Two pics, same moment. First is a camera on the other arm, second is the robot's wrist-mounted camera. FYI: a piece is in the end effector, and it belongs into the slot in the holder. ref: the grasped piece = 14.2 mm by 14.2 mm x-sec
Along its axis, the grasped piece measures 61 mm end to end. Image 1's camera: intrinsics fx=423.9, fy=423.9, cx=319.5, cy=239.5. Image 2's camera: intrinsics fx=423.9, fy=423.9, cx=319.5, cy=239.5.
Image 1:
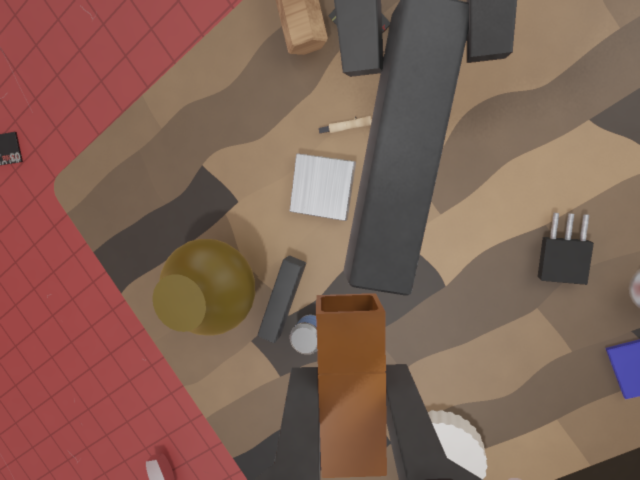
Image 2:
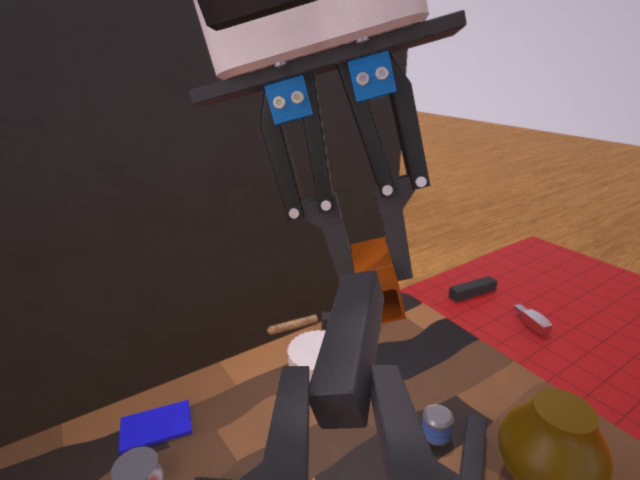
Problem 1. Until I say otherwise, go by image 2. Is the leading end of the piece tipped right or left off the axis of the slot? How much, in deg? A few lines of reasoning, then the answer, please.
Leading end at (363, 286)
50 mm back along its center line: (342, 381)
If it were straight, that would be at (377, 380)
The difference has a component of 34.9 px left
At about 3.42 px/mm, that's 34.9 / 3.42 = 10.2 mm
Its back end leans asin(10.2 / 50) = 12° that way, so its leading end points right
So: right, 12°
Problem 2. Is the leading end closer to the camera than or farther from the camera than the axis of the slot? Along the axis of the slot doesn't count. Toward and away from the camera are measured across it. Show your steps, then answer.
Image 2: leading end at (363, 286), slot at (382, 306)
Image 1: leading end at (375, 283), slot at (348, 302)
Let g be the gap along the axis, d the offset away from image 2's camera, and s the offset to the right in image 2
s ≈ -6.2 mm
In image 2 it looks -9.0 mm out along the axis: 0.59 g + 0.81 d + 0.02 s = -9.0
In image 1 it looks 4.4 mm out along the axis: 0.96 g + 0.29 d = 4.4
Solving: g = 10.1 mm, d = -18.3 mm
So: closer
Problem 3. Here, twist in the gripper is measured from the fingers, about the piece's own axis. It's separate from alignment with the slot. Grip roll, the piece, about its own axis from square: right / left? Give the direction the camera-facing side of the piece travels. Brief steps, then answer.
Across its leading end, its midline runs from (347, 288) to (379, 284)
Square in the fingers, that would run from (346, 284) to (379, 288)
So it's rolled about 18° left
So: left
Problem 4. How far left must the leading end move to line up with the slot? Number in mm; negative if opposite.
-6.2
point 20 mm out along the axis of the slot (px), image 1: (346, 232)
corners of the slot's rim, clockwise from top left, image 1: (320, 296), (372, 294), (379, 310), (321, 312)
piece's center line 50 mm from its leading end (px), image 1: (419, 61)
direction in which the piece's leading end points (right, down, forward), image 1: [-0.17, 0.97, 0.16]
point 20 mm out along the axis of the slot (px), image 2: (388, 336)
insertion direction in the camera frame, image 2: [0.01, -0.44, 0.90]
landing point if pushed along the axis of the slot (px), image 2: (361, 273)
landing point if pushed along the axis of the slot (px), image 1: (375, 324)
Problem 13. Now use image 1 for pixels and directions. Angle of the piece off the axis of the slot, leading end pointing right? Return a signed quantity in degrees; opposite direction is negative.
-12
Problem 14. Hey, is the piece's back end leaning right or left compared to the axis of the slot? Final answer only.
right
